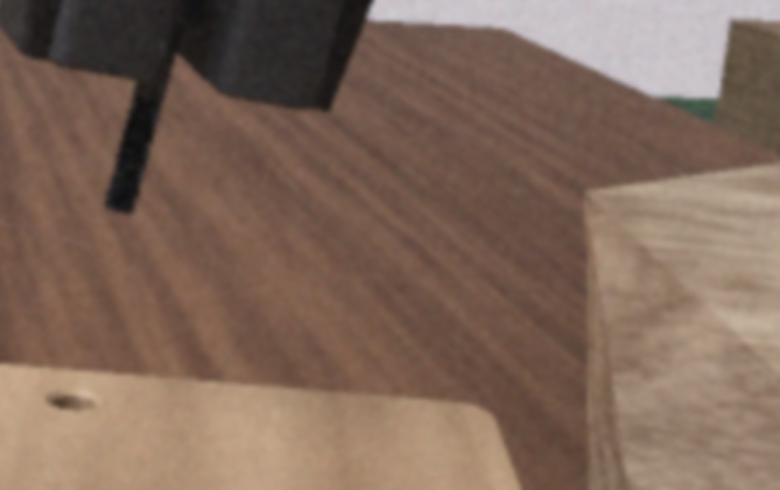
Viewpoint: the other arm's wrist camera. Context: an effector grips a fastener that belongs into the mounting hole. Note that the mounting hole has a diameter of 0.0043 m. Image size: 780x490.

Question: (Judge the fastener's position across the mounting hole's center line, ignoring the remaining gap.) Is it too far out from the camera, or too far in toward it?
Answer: Too far out from the camera, 4.1 mm.

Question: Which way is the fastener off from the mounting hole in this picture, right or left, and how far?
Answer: Right, 2.7 mm

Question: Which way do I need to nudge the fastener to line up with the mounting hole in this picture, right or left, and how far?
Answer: Left, 2.7 mm

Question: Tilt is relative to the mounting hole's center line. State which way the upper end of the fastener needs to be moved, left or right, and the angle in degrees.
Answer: Left, 10 degrees

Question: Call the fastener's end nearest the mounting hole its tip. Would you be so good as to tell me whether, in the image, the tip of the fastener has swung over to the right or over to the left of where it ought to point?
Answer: It has swung 10° over to the left.
